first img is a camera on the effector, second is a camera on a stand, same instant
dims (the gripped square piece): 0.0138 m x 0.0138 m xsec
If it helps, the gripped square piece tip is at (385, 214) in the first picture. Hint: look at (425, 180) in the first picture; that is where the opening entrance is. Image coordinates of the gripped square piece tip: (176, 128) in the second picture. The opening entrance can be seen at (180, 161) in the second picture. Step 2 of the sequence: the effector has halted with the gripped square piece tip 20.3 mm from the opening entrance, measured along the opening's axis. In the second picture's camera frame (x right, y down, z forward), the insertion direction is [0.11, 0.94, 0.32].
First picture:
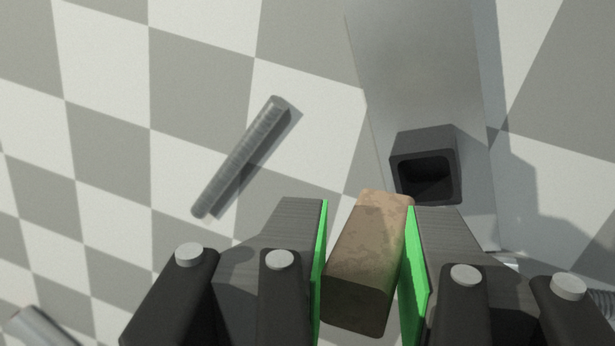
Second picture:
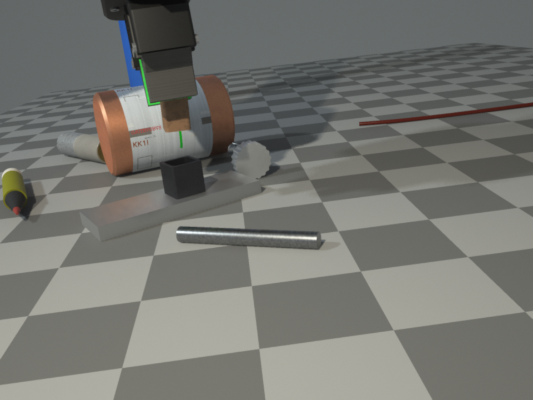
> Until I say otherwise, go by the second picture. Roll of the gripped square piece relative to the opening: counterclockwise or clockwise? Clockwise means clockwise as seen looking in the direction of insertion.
clockwise
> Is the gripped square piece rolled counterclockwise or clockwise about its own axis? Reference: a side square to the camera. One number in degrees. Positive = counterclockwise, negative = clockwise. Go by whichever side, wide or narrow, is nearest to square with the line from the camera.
6
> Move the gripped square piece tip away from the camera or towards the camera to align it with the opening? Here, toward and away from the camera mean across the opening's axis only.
away
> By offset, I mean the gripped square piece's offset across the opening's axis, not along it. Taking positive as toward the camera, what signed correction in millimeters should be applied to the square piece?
-8.6 mm
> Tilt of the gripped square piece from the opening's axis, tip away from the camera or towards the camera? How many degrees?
away, 4°
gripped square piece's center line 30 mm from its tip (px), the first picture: (353, 299)
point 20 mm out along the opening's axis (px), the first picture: (420, 218)
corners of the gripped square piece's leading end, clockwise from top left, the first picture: (361, 186), (416, 197), (409, 241), (358, 229)
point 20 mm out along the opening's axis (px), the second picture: (174, 126)
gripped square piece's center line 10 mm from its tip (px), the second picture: (174, 109)
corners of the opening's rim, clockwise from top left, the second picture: (163, 162), (186, 156), (197, 160), (173, 166)
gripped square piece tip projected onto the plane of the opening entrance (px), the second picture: (182, 164)
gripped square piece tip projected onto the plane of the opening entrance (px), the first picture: (395, 176)
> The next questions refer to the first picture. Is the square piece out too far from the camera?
Yes
